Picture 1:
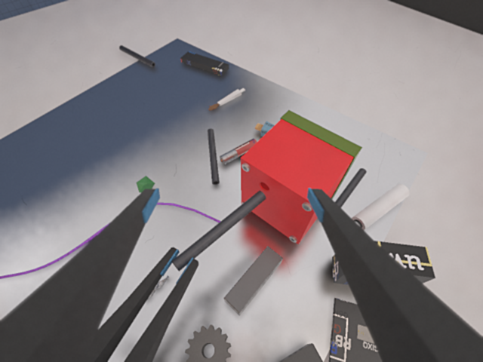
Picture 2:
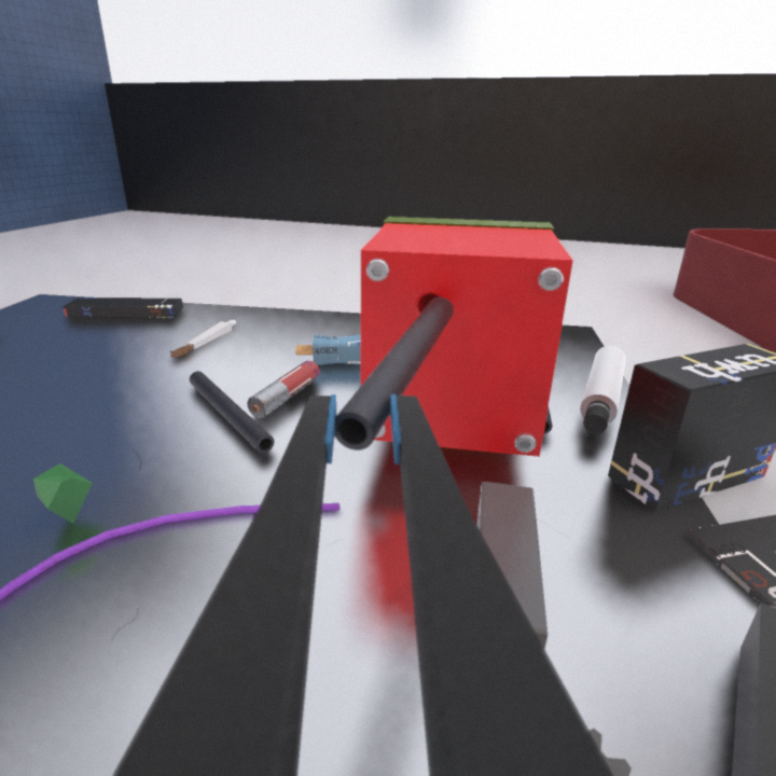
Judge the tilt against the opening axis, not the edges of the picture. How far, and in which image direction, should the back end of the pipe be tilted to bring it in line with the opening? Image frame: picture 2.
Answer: 8° to the right

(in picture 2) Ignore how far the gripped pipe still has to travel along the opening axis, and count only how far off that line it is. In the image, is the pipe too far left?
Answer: No

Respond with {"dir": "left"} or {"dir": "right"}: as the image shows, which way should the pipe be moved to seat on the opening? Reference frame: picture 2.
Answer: {"dir": "left"}

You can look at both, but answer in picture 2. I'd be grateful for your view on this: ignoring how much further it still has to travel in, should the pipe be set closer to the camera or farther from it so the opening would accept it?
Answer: farther
